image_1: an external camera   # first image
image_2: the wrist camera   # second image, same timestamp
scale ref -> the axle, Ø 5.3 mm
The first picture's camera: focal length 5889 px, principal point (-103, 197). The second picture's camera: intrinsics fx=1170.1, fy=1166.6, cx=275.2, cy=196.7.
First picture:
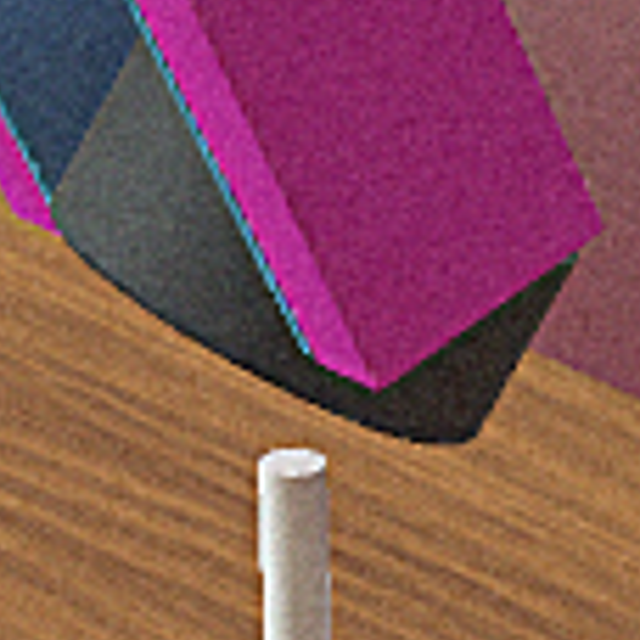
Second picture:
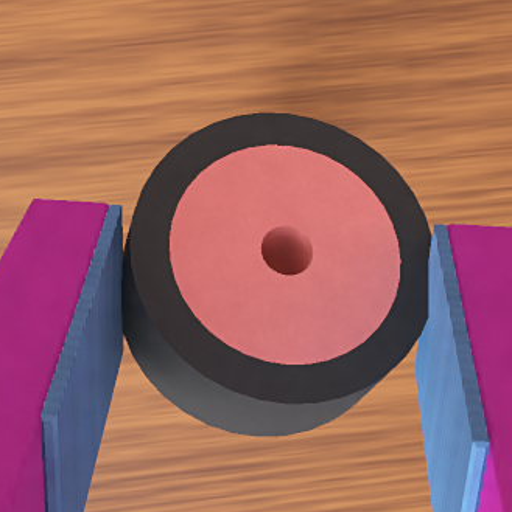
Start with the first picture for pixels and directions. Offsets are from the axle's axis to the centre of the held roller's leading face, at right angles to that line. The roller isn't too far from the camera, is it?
Yes, it is.
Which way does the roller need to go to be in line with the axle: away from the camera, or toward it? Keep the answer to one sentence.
It needs to go toward the camera.
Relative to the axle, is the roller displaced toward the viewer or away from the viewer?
Away from the viewer
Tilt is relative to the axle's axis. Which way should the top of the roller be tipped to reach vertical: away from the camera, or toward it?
toward
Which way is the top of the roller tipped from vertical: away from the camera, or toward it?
away
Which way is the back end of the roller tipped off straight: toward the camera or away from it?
The back end is tipped away from the camera.
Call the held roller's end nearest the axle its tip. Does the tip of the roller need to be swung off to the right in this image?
Yes.
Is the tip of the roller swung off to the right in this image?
No.
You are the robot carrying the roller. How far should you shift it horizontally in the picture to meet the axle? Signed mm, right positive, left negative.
+2.2 mm
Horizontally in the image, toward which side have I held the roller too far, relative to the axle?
The left.
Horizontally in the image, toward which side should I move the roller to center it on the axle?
The right.
